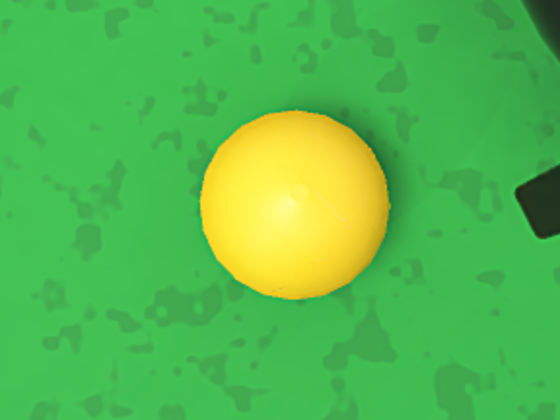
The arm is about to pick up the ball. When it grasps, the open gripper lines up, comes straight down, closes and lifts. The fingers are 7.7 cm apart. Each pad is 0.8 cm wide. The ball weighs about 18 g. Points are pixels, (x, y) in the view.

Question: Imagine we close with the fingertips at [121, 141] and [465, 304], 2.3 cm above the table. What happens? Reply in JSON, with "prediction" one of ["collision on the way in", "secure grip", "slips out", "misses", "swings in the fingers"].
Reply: {"prediction": "secure grip"}
